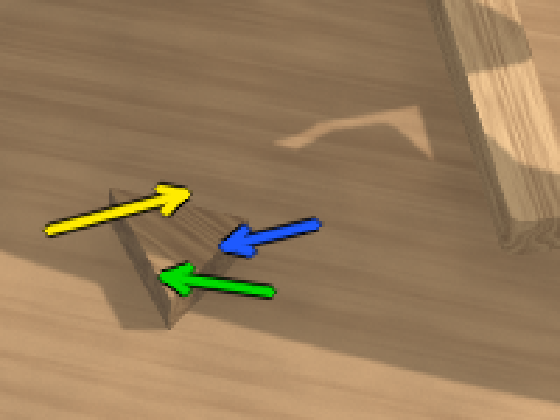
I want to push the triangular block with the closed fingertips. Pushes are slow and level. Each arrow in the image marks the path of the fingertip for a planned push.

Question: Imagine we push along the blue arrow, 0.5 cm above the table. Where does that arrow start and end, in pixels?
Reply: From (315, 224) to (226, 246)

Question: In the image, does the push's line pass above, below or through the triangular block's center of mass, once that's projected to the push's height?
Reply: Through it

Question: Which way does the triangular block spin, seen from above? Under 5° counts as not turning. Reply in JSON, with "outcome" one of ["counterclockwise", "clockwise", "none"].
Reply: {"outcome": "none"}
